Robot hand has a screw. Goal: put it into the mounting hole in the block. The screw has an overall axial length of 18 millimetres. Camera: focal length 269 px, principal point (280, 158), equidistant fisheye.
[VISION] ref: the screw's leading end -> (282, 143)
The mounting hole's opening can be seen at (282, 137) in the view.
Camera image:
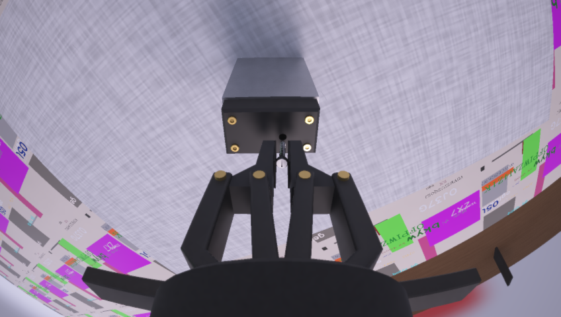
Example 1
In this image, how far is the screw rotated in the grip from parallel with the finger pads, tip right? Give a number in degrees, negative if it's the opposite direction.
1
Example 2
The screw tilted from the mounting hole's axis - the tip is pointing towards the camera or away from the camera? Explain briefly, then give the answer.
If it were straight, the screw would be seen about 34° from end-on
It's seen about 30° from end-on
Its rear end leans 34 - 30 = 4° towards the camera, so its tip points away from the camera
Answer: Away
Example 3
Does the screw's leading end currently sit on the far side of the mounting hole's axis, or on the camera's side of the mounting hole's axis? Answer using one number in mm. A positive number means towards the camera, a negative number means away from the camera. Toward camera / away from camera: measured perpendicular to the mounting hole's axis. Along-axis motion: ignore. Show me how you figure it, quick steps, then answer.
Tip at (282, 143), mounting hole at (282, 137)
Gap along the axis ≈ 1.3 mm
Pushed straight in, it lands at (282, 142)
Its miss has a component of 5.5 px away from the camera
Scale that way ≈ 1.57 px/mm
Offset = 5.5 / 1.57 = 3.5 mm
Answer: -3.5
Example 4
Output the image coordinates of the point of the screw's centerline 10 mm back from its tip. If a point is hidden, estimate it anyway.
(282, 154)
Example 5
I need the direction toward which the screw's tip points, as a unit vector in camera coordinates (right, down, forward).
[0.03, -0.55, 0.83]
